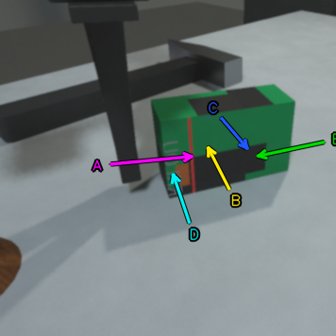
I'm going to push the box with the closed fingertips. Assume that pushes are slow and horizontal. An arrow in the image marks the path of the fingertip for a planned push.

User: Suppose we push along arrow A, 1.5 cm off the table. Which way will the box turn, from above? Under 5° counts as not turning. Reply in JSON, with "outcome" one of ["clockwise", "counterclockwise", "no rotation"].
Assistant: {"outcome": "no rotation"}
